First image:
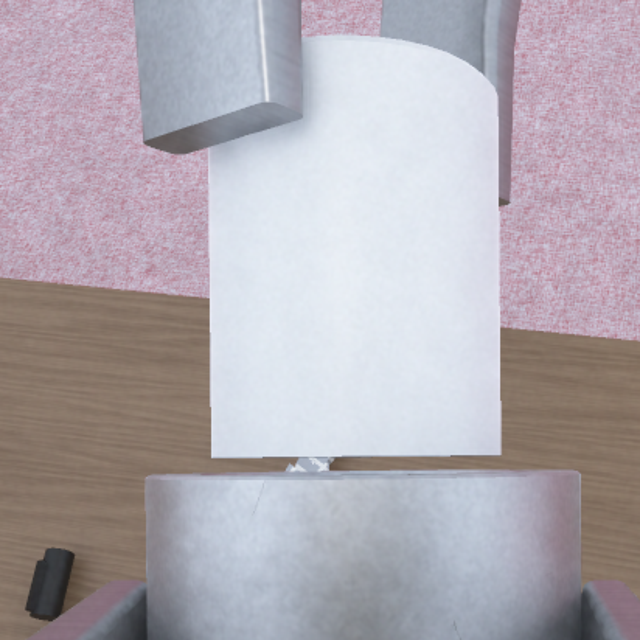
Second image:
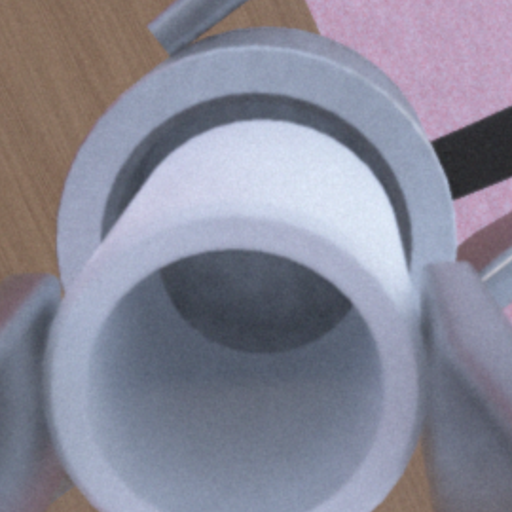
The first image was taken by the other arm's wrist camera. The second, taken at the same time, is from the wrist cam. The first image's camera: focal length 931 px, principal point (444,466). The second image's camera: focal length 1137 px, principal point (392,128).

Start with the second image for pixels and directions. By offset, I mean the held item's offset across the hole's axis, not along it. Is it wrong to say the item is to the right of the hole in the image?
No
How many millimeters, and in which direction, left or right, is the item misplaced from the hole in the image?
1 mm, right
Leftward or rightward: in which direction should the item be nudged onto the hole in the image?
Leftward
